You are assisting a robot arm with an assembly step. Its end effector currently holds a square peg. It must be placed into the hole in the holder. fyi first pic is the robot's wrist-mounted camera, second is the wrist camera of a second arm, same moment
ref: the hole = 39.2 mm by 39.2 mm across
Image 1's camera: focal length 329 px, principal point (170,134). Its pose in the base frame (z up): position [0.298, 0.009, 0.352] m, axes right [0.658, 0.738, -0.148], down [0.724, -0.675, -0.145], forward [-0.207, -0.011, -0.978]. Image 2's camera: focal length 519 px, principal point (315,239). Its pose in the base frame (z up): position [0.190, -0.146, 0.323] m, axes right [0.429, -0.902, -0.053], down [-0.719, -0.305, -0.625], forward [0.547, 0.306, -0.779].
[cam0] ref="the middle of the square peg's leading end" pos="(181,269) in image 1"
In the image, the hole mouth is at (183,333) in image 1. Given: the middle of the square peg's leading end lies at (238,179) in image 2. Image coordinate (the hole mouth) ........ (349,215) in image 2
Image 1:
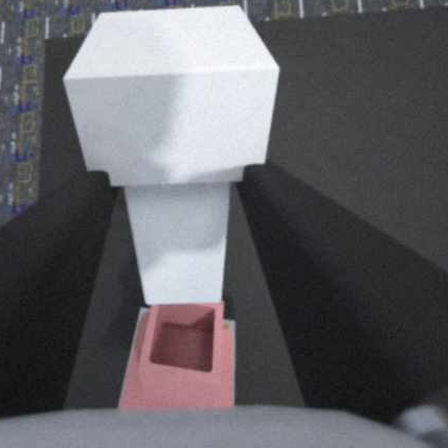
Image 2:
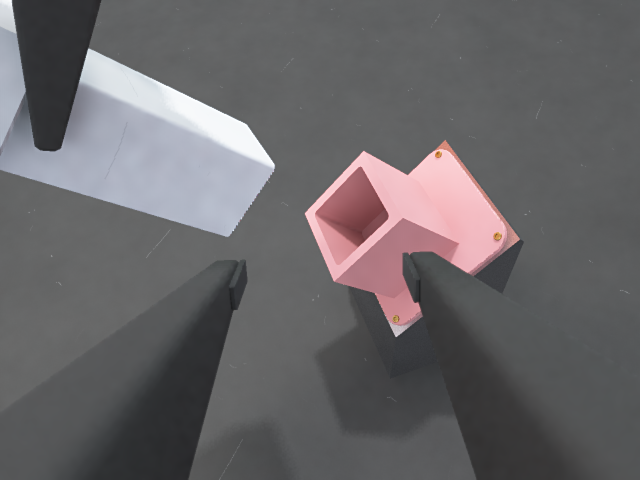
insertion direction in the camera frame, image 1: [0.05, 0.80, 0.60]
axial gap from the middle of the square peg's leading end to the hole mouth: 68 mm
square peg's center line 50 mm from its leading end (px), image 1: (178,207)
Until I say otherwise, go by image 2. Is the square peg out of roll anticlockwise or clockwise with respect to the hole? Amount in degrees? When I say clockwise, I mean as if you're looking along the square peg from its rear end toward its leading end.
anticlockwise, 10°
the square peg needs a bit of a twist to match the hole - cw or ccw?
cw
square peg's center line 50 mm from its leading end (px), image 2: (130,137)
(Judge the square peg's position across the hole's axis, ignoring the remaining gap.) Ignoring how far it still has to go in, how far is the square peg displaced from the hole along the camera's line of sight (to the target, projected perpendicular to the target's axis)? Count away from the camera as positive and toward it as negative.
+3 mm
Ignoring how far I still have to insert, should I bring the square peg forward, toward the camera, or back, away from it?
I should bring it forward.
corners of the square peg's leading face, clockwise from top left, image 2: (246,127), (275,168), (230,235), (207,189)
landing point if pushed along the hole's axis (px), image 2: (342,221)
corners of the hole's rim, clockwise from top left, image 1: (160,299), (215,307), (212,373), (148,362)
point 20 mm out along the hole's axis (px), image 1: (183,319)
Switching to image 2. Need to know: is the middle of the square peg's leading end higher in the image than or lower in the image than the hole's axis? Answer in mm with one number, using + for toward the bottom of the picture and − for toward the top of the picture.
4
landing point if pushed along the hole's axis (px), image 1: (184,325)
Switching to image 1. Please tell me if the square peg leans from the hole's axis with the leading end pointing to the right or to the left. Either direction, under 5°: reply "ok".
ok
